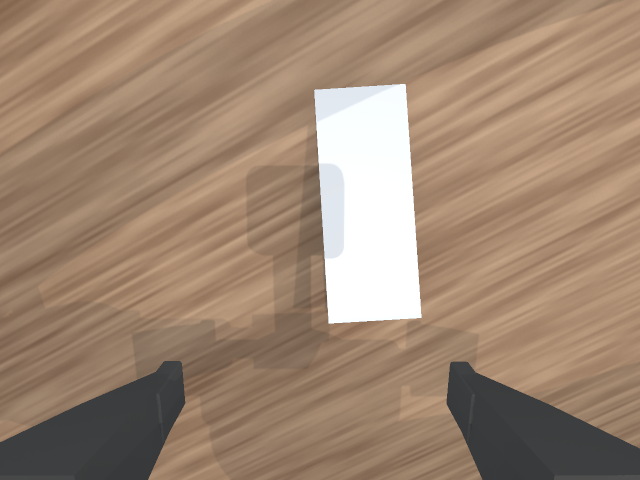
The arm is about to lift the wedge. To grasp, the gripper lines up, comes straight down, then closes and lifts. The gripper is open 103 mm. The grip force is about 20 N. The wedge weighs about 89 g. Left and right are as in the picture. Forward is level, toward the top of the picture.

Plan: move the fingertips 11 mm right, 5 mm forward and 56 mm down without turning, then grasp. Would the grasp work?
Yes
